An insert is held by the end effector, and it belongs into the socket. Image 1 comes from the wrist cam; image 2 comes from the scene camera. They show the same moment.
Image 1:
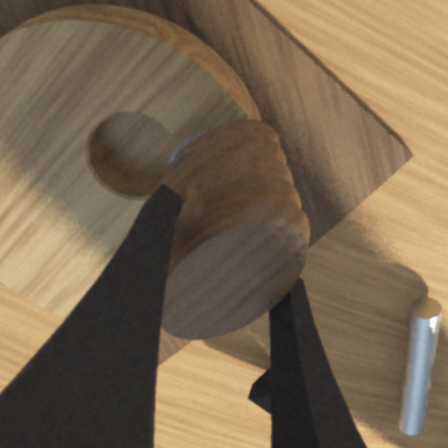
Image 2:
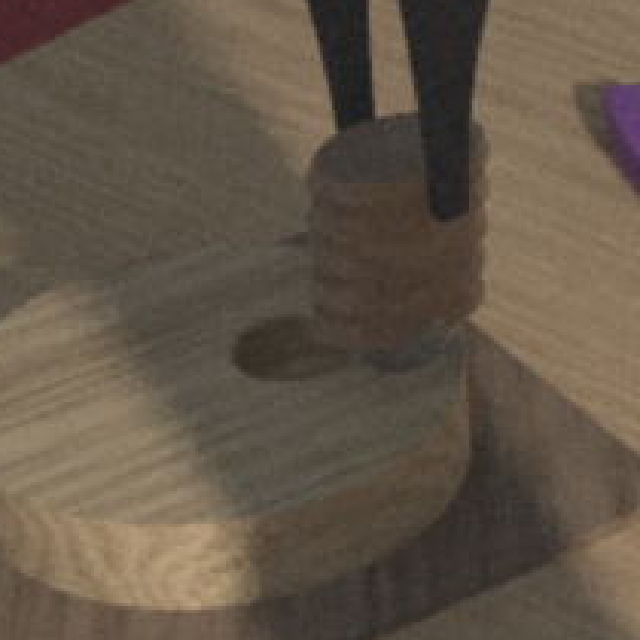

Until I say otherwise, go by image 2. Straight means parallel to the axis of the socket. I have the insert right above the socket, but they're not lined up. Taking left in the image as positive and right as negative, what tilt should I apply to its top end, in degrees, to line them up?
5°
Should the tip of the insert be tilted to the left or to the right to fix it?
The tip should be tilted to the right.
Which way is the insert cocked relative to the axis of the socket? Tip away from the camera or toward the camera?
Away
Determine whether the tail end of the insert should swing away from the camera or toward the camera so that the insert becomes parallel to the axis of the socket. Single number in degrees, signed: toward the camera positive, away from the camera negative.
-4
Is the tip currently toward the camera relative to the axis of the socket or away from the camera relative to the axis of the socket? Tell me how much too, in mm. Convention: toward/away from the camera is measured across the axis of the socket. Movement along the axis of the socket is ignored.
7 mm toward
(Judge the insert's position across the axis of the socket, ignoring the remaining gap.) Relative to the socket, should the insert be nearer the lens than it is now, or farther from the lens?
Farther
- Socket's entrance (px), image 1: (133, 157)
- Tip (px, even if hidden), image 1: (213, 159)
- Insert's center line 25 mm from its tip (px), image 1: (219, 212)
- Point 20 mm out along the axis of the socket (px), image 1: (118, 195)
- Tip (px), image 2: (397, 348)
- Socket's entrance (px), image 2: (293, 345)
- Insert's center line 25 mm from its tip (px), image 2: (398, 250)
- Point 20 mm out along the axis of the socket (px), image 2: (283, 263)
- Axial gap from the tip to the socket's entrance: 1 mm
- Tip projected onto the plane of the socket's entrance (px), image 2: (397, 353)
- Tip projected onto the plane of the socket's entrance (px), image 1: (213, 157)
